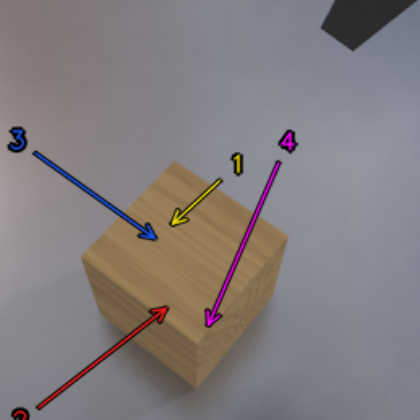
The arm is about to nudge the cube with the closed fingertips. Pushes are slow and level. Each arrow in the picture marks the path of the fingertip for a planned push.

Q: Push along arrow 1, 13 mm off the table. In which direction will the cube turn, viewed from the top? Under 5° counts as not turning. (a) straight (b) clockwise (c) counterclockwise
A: c
